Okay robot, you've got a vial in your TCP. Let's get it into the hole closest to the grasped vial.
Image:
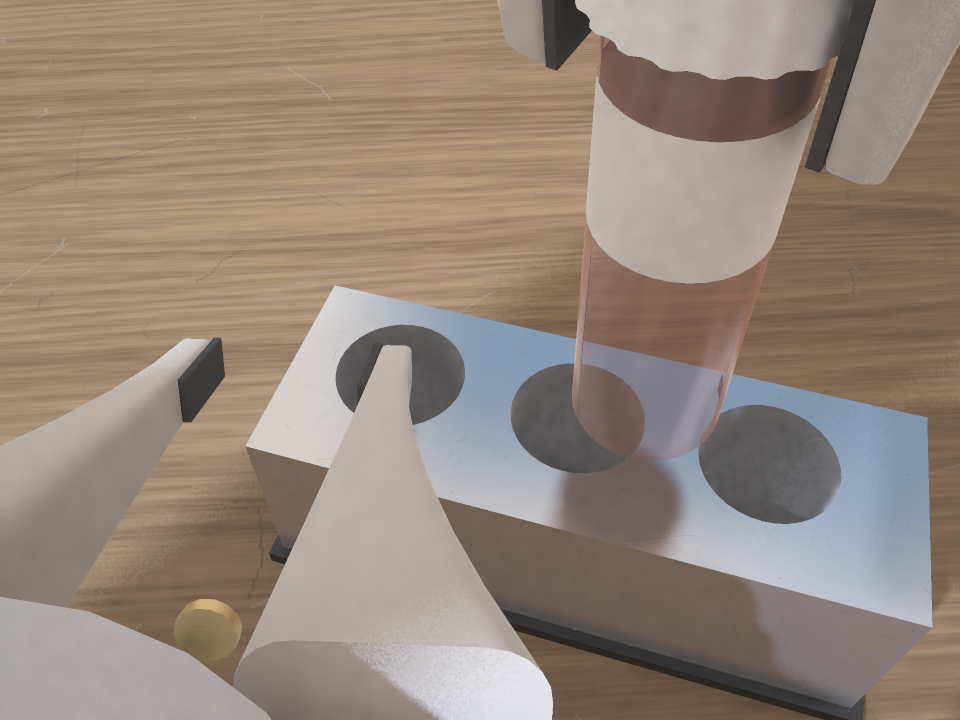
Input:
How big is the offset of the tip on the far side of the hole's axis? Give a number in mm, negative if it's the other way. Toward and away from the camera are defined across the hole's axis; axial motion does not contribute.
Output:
-5.2
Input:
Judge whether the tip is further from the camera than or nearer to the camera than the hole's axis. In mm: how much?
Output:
nearer, 5.2 mm
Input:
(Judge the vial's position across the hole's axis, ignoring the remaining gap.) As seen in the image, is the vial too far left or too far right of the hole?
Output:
Too far right
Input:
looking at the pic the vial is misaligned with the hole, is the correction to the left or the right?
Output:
to the left
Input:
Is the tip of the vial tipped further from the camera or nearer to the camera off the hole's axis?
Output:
further
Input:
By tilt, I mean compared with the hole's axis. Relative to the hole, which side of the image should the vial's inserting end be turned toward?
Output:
Left
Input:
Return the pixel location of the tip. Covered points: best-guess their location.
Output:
[644, 401]
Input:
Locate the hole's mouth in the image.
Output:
[577, 415]
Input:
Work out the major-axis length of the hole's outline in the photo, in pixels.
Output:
135 px
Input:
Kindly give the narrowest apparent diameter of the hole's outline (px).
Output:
109 px
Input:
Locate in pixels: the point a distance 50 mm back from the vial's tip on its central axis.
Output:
[690, 162]
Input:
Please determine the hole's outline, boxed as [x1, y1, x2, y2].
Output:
[511, 363, 645, 472]
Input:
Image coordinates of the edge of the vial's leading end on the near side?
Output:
[635, 456]
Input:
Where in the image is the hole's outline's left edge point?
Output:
[512, 402]
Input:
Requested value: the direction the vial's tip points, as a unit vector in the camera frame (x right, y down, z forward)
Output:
[0.04, 0.61, 0.79]
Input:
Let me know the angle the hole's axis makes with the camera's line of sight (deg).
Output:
36°
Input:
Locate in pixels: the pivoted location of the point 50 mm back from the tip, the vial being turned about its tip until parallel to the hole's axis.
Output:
[704, 156]
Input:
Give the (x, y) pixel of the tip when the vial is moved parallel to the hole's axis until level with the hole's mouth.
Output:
[632, 450]
